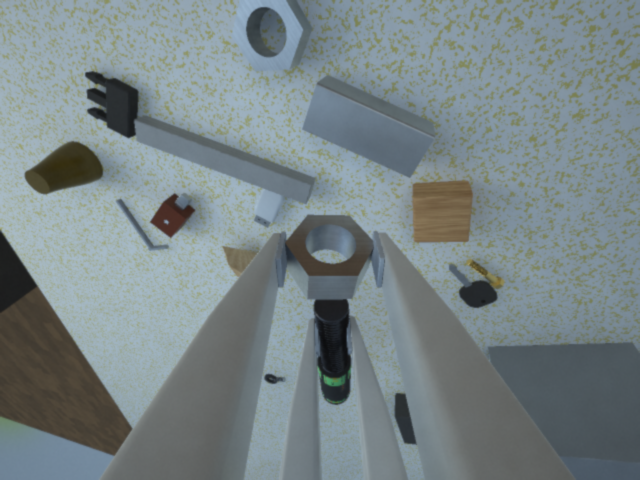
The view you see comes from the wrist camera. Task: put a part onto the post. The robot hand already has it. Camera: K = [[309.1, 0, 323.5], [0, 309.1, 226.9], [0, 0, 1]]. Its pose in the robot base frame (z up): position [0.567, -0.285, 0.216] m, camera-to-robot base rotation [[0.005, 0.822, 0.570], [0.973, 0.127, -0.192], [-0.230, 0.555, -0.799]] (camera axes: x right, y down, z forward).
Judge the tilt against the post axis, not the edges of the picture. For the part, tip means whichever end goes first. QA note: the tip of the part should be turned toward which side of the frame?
Right
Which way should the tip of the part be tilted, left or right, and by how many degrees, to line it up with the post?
Right, 6 degrees
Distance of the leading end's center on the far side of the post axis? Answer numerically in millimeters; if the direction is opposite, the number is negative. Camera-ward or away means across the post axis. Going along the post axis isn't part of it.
-3.1
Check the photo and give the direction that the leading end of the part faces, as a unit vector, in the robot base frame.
[0.97, -0.12, -0.19]
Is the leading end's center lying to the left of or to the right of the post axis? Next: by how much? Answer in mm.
0.7 mm left
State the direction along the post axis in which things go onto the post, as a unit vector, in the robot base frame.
[0.98, 0.00, -0.20]
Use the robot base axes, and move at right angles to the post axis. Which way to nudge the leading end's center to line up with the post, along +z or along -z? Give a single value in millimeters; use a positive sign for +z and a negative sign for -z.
-3.1
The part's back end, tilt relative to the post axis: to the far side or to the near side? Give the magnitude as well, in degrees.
1° to the near side
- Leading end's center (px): (327, 267)
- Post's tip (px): (331, 305)
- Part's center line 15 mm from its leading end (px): (329, 249)
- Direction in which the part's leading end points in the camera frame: [-0.07, 0.68, 0.73]
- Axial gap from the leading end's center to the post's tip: 44.8 mm
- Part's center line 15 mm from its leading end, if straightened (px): (326, 249)
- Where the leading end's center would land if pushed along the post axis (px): (330, 309)
